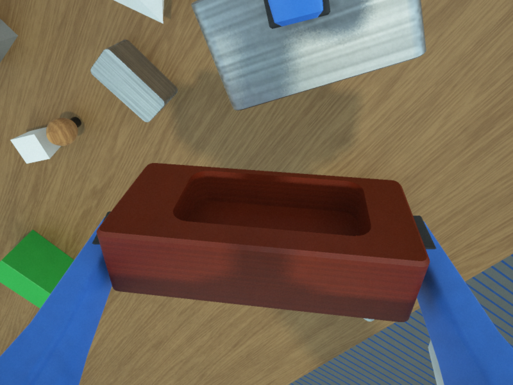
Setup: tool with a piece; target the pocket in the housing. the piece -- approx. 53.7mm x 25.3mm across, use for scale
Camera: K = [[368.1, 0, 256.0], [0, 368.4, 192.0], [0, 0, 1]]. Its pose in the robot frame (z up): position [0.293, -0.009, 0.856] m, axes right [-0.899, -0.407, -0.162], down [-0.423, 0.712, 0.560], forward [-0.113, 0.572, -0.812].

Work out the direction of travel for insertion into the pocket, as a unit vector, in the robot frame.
[-0.41, 0.91, 0.02]
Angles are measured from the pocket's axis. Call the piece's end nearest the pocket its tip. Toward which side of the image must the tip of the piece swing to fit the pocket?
Left
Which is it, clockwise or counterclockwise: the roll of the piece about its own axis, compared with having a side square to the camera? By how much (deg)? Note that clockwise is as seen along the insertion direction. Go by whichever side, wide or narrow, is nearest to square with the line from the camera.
clockwise, 4°
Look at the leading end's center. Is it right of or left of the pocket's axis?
right
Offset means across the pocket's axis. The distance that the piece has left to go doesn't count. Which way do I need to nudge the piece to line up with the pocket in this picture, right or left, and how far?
Left, 11.9 mm
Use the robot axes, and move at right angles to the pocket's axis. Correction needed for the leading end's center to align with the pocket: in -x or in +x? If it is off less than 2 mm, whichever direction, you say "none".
+x
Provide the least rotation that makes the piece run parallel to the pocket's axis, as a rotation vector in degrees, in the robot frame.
[2, 1, -20]
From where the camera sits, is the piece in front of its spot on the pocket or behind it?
behind
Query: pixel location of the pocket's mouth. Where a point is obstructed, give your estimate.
(272,199)
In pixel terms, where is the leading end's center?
(322,72)
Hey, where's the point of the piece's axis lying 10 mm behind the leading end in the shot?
(313,38)
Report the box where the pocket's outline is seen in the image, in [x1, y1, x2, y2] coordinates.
[167, 169, 373, 237]
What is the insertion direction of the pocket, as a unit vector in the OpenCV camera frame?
[-0.01, 0.84, 0.55]
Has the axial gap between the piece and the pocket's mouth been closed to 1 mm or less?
no
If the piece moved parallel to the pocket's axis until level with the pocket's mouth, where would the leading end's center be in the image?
(311,172)
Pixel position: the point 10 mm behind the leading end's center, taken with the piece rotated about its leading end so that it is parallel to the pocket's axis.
(325,36)
